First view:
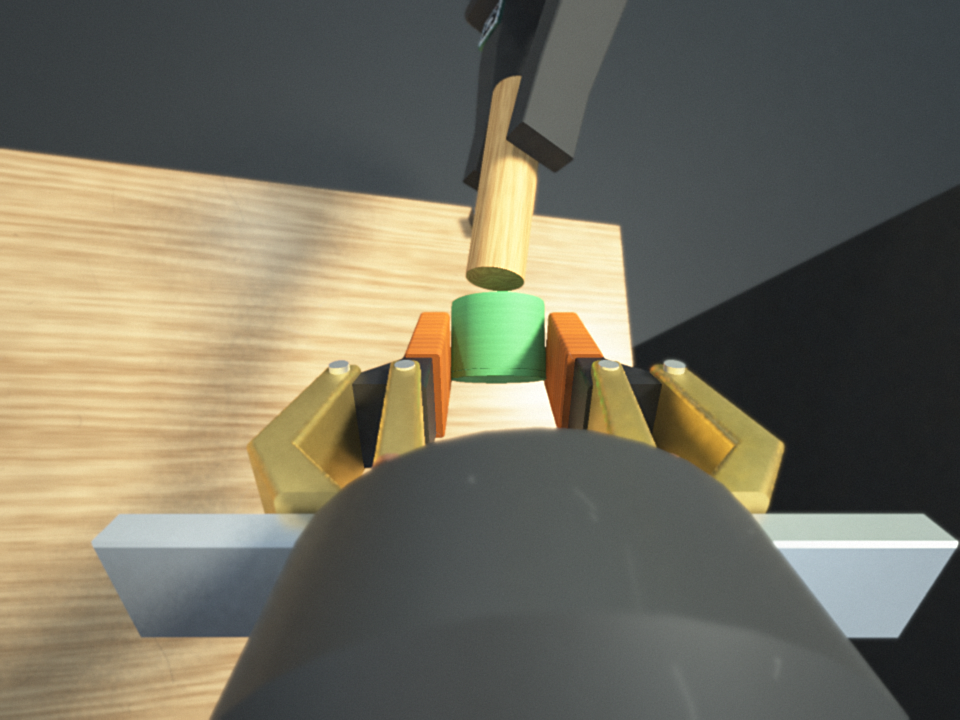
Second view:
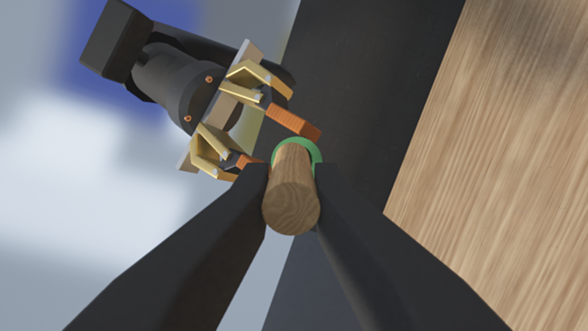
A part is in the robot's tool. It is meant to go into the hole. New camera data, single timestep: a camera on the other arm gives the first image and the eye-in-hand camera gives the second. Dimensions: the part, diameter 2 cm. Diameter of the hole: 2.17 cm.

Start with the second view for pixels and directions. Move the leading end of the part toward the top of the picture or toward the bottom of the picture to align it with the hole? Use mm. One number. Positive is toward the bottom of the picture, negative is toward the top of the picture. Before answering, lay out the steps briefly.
Leading end at x=292, y=158, hole at x=296, y=162
Gap along the axis ≈ 7.7 mm
Pushed straight in, it lands at x=292, y=157
Its miss has a component of 4.6 px toward the top of the picture
Scale that way ≈ 1.6 px/mm
Offset = 4.6 / 1.6 = 2.9 mm
Answer: 2.9
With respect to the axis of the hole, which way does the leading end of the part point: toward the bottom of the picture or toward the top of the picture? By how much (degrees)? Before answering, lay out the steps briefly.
Leading end at x=292, y=158
50 mm back along its center line: x=291, y=187
If it were straight, that would be at x=290, y=168
The difference has a component of 18.7 px toward the bottom of the picture
At about 2.37 px/mm, that's 18.7 / 2.37 = 7.9 mm
Its tail end leans asin(7.9 / 50) = 9° that way, so its leading end points toward the top of the picture
Answer: up, 9 degrees
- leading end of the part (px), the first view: x=494, y=279
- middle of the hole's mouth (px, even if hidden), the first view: x=497, y=304
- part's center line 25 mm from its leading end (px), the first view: x=503, y=213
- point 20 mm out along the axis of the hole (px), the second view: x=296, y=165
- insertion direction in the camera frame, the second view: [0.01, -0.11, 0.99]
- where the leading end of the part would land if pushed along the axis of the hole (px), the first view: x=494, y=301
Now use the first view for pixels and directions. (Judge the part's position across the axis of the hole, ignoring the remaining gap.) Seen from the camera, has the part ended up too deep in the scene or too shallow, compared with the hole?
Too shallow
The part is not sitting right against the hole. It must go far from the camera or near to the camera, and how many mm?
Far from the camera, by 3.8 mm.
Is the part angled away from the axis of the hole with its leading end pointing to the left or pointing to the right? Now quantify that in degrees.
left, 7 degrees
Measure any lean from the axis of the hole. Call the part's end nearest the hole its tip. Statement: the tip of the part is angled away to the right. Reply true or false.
false
